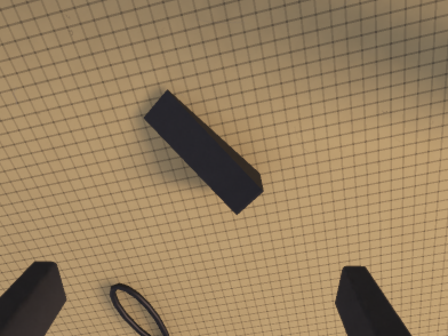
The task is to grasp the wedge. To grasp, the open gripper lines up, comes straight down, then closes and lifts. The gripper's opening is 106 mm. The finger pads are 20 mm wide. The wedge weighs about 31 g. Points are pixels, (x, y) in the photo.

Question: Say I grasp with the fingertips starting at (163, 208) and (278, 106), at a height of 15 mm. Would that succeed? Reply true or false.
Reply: true
